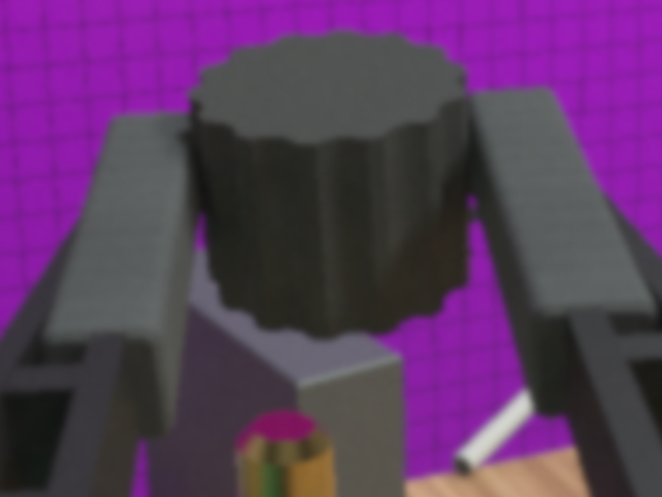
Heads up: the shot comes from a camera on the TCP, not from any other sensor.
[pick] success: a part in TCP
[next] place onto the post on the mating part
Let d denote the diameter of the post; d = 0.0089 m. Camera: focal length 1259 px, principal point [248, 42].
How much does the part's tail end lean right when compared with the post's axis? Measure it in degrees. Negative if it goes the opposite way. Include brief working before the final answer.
Lower end at [339, 263]
10 mm back along its center line: [333, 170]
If it were straight, that would be at [336, 161]
The difference has a component of 4.1 px left
At about 10.82 px/mm, that's 4.1 / 10.82 = 0.4 mm
Its tail end leans asin(0.4 / 10) = 2° that way, so its lower end points right
Answer: -2
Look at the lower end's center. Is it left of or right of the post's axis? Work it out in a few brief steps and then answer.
Lower end at [339, 263], post at [283, 426]
Gap along the axis ≈ 13.5 mm
Pushed straight on, it lands at [343, 396]
Its miss has a component of 60.8 px right
Scale that way ≈ 10.6 px/mm
Offset = 60.8 / 10.6 = 5.7 mm
Answer: Right
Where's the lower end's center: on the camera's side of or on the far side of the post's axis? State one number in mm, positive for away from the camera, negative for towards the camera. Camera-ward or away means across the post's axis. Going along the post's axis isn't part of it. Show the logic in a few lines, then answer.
Lower end at [339, 263], post at [283, 426]
Gap along the axis ≈ 13.5 mm
Pushed straight on, it lands at [343, 396]
Its miss has a component of 27.9 px away from the camera
Scale that way ≈ 4.87 px/mm
Offset = 27.9 / 4.87 = 5.7 mm
Answer: 5.7
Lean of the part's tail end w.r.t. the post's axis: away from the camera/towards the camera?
Towards
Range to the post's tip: 12.2 cm
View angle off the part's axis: 58°
